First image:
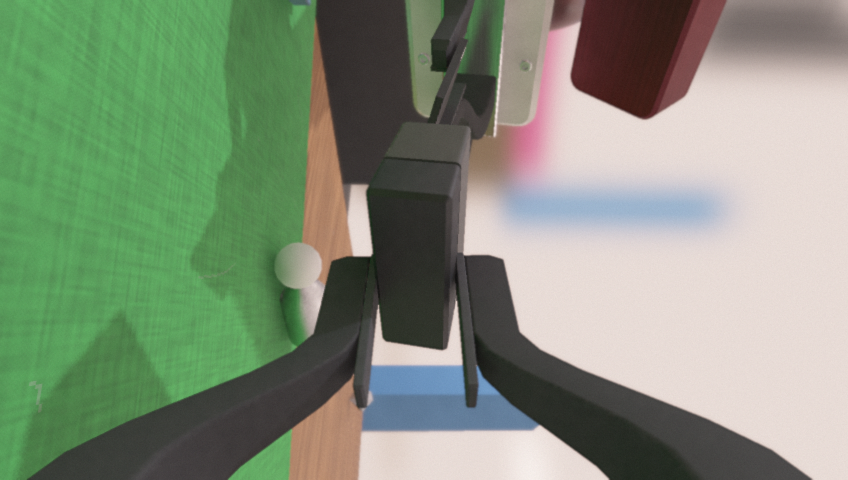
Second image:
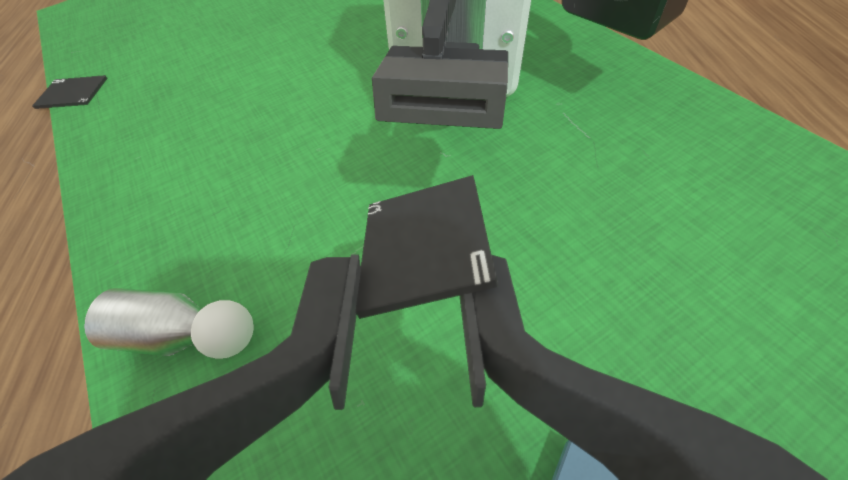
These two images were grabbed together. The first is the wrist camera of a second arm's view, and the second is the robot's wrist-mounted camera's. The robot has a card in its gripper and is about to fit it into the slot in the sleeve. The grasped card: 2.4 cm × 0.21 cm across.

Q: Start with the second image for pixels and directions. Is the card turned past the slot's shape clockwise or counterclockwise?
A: counterclockwise

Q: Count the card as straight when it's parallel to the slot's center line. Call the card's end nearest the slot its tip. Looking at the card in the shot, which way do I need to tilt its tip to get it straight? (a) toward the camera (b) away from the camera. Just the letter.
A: a

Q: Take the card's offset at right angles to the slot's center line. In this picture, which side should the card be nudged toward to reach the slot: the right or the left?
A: It should be nudged toward the left.

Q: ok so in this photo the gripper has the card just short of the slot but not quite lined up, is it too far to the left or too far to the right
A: too far to the right

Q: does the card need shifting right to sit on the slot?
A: no

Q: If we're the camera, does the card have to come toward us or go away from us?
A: toward us

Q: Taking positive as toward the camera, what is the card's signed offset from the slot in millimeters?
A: -7.0 mm

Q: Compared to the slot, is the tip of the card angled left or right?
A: Left.

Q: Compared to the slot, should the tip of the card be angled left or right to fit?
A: Right.

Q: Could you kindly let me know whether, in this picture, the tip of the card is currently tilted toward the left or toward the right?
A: The tip is tilted toward the left.

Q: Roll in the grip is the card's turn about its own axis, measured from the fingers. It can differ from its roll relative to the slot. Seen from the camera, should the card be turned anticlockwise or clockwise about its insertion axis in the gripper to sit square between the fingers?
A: Clockwise

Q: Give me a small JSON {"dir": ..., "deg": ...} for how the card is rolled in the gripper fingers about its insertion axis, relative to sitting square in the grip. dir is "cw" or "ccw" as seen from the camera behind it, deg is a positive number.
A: {"dir": "ccw", "deg": 17.4}

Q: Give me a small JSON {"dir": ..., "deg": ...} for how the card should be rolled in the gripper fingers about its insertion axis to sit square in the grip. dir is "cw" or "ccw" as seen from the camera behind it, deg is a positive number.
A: {"dir": "cw", "deg": 17.4}
